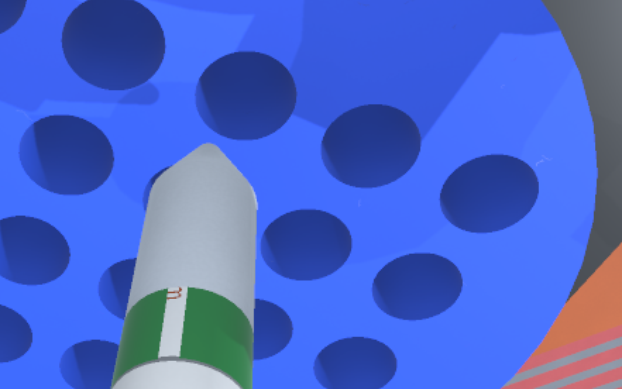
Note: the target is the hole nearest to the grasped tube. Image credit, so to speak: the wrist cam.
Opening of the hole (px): (245, 97)
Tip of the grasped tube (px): (208, 153)
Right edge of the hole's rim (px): (296, 96)
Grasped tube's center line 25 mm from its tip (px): (201, 218)
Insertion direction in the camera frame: [0.06, -0.58, 0.81]
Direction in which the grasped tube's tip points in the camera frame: [0.10, -0.57, 0.81]
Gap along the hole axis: 15.3 mm
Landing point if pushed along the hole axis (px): (209, 120)
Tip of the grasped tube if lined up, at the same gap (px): (246, 130)
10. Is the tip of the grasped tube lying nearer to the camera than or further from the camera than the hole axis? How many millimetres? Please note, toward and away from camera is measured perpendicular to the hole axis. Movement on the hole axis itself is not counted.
6.2 mm further
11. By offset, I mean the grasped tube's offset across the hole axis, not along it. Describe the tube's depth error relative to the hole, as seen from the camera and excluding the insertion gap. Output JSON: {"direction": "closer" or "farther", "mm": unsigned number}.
{"direction": "farther", "mm": 6.2}
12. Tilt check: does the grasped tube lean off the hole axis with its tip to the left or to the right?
Right
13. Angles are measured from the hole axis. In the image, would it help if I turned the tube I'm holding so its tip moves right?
No
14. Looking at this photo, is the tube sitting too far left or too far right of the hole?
It's sitting too far left.
